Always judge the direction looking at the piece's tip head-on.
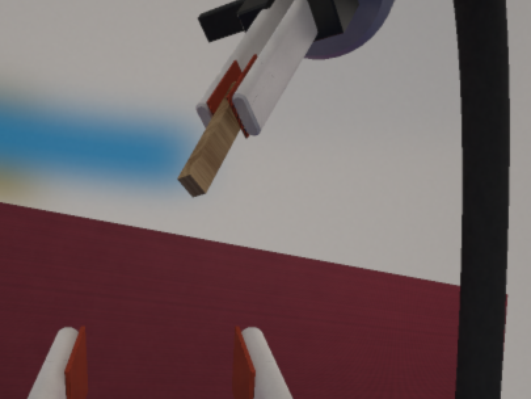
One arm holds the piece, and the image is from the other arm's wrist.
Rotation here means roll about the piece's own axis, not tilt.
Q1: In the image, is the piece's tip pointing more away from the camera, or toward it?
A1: toward
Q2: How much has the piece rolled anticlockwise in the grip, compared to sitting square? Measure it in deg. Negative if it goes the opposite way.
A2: 9
